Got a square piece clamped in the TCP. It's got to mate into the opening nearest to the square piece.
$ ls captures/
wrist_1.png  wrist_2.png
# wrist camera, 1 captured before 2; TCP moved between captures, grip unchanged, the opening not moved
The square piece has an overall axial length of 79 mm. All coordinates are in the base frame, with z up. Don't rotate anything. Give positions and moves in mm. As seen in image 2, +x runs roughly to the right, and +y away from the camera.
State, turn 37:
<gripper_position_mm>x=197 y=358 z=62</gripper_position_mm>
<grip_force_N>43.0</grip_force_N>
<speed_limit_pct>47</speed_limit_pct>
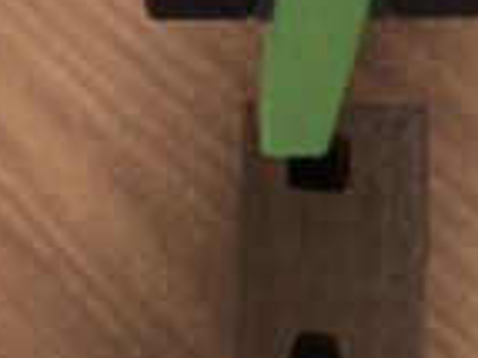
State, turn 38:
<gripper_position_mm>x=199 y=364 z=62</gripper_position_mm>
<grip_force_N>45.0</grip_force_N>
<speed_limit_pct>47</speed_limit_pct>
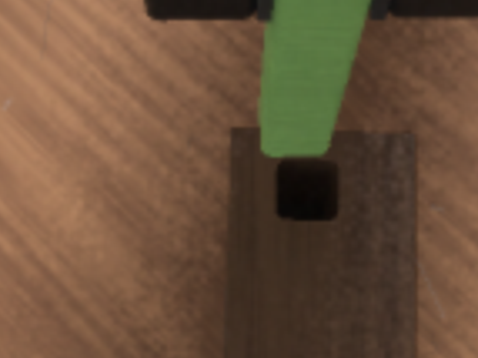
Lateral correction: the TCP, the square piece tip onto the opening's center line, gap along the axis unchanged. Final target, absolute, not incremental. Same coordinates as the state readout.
x=203 y=359 z=62

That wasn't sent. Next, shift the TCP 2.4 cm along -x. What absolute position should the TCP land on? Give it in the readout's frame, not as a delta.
x=175 y=364 z=62

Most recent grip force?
45.0 N
